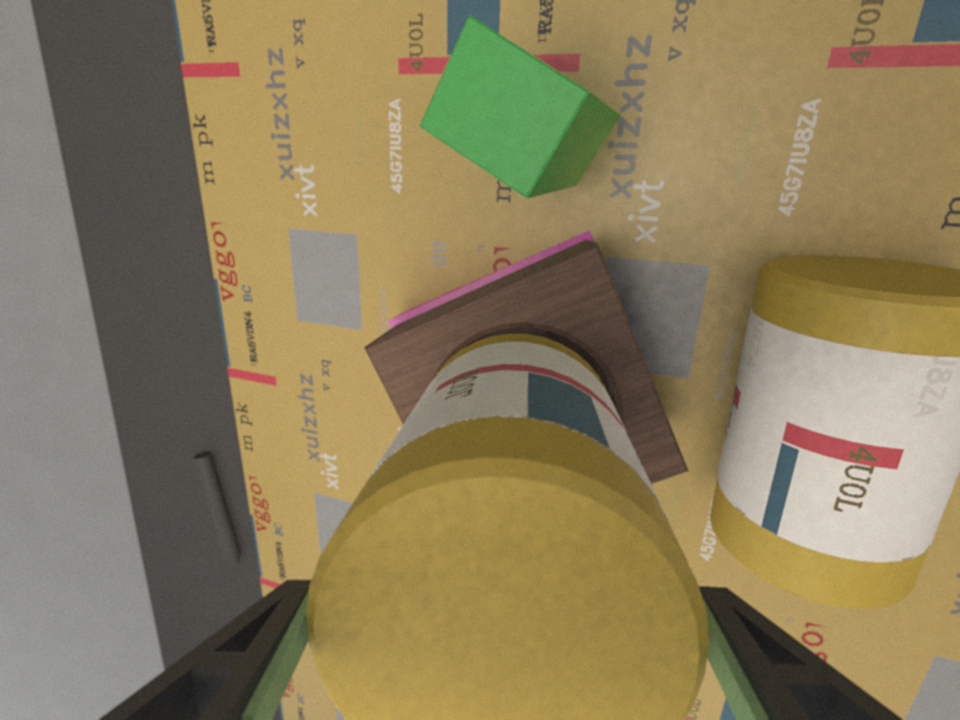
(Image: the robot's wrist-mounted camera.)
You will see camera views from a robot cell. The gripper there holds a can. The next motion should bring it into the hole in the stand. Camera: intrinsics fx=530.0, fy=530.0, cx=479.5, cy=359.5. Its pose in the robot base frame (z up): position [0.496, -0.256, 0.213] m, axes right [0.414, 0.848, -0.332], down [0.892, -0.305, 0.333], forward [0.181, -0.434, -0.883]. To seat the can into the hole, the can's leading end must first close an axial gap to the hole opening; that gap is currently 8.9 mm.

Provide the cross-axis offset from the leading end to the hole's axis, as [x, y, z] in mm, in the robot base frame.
[1.8, 1.2, -0.3]
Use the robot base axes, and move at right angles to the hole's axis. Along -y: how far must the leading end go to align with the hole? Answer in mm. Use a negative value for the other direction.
-1
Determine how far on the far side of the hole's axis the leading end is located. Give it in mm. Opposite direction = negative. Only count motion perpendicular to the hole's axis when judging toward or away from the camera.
-1
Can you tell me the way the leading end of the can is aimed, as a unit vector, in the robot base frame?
[0.00, -0.27, -0.96]
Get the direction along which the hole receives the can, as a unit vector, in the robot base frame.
[0.00, -0.25, -0.97]
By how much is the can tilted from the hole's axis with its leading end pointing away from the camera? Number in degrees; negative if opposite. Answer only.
1
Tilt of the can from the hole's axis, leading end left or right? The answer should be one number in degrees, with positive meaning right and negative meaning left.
-1
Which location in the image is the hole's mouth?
x=522, y=419
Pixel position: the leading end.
x=516, y=425
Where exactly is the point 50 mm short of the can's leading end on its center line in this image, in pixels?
x=510, y=500
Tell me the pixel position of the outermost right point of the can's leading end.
x=605, y=434
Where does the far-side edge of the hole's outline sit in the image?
x=514, y=502
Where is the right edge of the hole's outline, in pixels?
x=616, y=429
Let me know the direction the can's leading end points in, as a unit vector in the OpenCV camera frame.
[0.09, -0.24, 0.97]
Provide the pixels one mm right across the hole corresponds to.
2.9
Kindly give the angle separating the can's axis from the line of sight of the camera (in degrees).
21°
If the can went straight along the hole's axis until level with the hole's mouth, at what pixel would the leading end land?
x=517, y=416
